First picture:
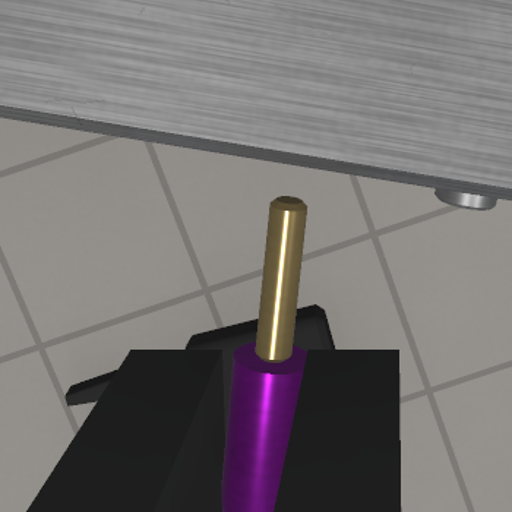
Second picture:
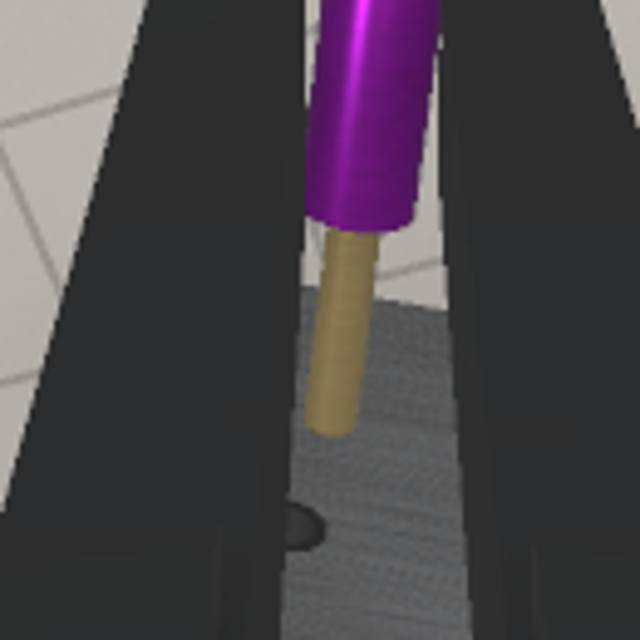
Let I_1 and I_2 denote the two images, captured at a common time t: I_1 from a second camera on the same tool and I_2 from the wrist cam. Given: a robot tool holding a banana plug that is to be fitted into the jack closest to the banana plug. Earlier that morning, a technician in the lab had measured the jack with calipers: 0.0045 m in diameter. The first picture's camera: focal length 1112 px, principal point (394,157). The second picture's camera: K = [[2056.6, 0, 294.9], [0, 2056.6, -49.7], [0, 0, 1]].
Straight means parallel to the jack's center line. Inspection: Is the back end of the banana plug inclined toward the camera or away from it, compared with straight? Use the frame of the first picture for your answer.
The back end is inclined 2° away from the camera.
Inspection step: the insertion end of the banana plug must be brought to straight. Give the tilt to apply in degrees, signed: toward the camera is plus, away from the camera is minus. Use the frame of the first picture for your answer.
-2°
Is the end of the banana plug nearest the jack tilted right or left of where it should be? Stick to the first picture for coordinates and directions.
left
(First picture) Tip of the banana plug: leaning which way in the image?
Left
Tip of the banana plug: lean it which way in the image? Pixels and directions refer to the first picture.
Right
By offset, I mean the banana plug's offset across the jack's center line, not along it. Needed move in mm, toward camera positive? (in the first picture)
1.9 mm
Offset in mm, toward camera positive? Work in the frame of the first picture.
-1.9 mm
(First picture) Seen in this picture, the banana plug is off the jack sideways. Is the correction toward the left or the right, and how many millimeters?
Toward the right, 1.9 mm
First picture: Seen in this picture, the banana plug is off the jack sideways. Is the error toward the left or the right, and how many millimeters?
Toward the left, 1.9 mm
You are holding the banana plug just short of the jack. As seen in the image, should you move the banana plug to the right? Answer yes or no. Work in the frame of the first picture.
Yes
